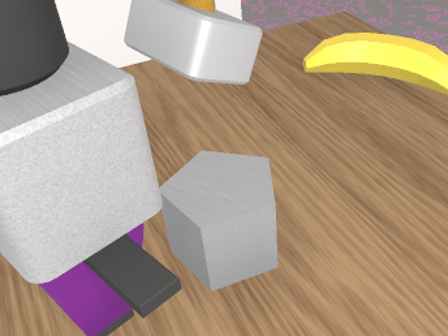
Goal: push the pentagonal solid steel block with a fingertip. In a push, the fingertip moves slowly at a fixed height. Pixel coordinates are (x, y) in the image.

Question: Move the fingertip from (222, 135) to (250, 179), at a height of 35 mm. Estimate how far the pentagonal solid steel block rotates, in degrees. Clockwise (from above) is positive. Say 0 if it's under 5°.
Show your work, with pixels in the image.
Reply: In the image, it goes mostly down.
The center of mass is at (224, 216). Projected to the push's height, it's at (222, 197).
The push's line passes right of the center of mass.
Pushing down, right of the center of mass, turns it clockwise.
Answer: 31
